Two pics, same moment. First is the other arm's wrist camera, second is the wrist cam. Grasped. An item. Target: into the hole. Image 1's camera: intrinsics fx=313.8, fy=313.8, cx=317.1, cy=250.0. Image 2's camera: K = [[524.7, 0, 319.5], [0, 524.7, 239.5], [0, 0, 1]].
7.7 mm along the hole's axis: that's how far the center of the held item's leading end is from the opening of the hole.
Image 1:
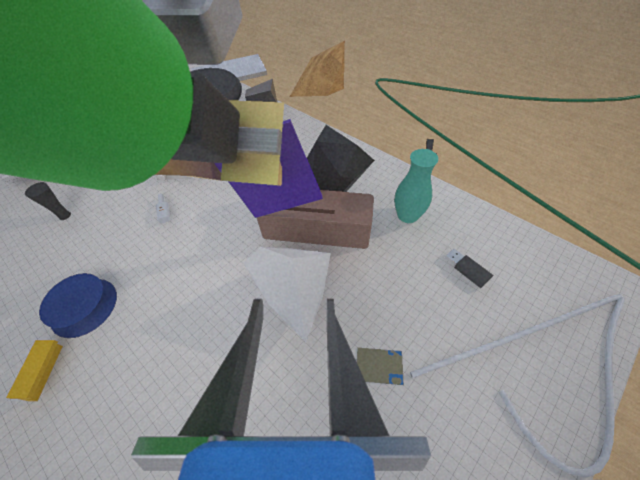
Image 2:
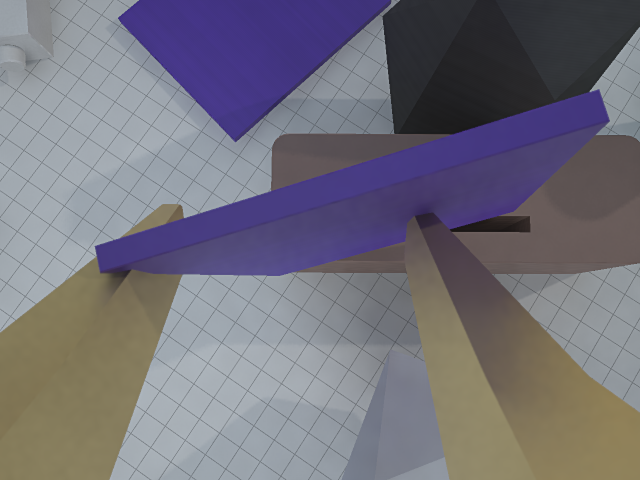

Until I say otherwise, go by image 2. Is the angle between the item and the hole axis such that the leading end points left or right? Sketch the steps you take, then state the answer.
Leading end at x=389, y=238
50 mm back along its center line: x=361, y=217
If it were straight, that would be at x=426, y=196
The difference has a component of 64.0 px left
At about 5.68 px/mm, that's 64.0 / 5.68 = 11.3 mm
Its back end leans asin(11.3 / 50) = 13° that way, so its leading end points right
Answer: right
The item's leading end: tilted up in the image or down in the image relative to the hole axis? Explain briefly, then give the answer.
Leading end at x=389, y=238
50 mm back along its center line: x=361, y=217
If it were straight, that would be at x=426, y=196
The difference has a component of 19.2 px down in the image
At about 5.57 px/mm, that's 19.2 / 5.57 = 3.4 mm
Its back end leans asin(3.4 / 50) = 4° that way, so its leading end points up in the image
Answer: up
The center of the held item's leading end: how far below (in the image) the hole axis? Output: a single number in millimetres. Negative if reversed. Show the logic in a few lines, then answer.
Leading end at x=389, y=238, hole at x=415, y=223
Gap along the axis ≈ 7.7 mm
Pushed straight in, it lands at x=386, y=242
Its miss has a component of 19.0 px down in the image
Scale that way ≈ 3.47 px/mm
Offset = 19.0 / 3.47 = 5.5 mm
Answer: 5.5
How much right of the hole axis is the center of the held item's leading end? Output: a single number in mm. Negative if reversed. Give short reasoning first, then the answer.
Leading end at x=389, y=238, hole at x=415, y=223
Gap along the axis ≈ 7.7 mm
Pushed straight in, it lands at x=386, y=242
Its miss has a component of 29.7 px left
Scale that way ≈ 3.51 px/mm
Offset = 29.7 / 3.51 = 8.5 mm
Answer: -8.5
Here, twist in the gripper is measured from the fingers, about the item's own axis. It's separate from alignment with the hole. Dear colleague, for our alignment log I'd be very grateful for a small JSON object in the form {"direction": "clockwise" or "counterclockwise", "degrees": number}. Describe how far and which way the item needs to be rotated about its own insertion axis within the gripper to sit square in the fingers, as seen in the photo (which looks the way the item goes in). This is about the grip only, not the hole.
{"direction": "clockwise", "degrees": 15}
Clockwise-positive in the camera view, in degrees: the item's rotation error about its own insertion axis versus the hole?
-15°
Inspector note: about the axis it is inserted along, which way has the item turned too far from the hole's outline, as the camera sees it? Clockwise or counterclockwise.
counterclockwise
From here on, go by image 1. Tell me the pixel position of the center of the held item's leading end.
x=288, y=207
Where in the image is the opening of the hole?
x=299, y=209
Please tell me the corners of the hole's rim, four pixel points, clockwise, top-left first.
x=265, y=204, x=334, y=210, x=334, y=214, x=264, y=208
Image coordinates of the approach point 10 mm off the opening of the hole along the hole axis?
x=298, y=201
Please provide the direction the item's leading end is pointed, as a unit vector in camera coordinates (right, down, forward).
[0.28, 0.51, 0.81]
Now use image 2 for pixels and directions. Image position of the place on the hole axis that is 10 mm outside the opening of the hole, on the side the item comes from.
x=422, y=216
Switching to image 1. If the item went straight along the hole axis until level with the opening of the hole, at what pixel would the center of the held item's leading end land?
x=289, y=212
